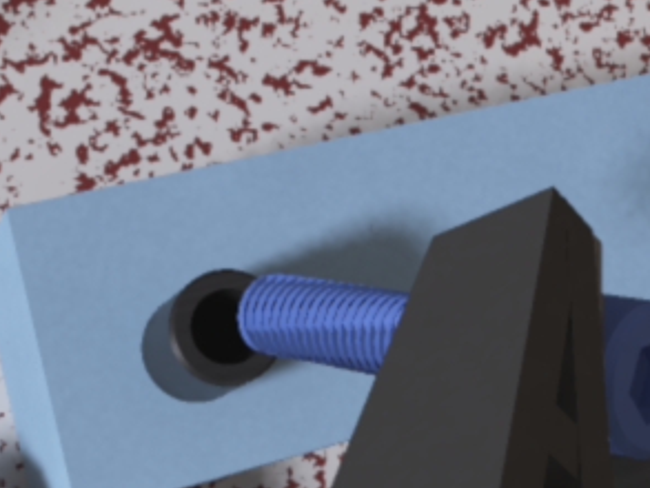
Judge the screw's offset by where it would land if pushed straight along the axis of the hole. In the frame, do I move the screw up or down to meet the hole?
up
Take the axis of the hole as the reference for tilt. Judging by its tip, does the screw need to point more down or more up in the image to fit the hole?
down
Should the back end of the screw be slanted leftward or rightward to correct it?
It should be slanted leftward.
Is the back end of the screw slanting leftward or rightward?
It slants rightward.
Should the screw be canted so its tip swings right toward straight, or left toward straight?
Right
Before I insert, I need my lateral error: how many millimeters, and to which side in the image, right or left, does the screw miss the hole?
1 mm, left
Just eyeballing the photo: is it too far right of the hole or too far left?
It's too far left.
